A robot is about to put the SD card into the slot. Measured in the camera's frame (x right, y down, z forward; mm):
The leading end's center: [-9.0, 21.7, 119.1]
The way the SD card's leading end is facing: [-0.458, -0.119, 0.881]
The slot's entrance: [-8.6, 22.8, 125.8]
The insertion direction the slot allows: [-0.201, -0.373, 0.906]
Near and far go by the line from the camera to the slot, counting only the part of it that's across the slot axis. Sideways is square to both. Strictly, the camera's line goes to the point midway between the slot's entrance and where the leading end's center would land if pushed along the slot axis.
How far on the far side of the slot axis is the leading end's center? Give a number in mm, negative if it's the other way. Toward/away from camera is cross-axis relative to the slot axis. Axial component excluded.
-3.9

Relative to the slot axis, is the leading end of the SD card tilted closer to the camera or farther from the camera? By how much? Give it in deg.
Farther, 10 degrees

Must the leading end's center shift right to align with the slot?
Yes

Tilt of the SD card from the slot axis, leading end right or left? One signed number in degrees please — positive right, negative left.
-18
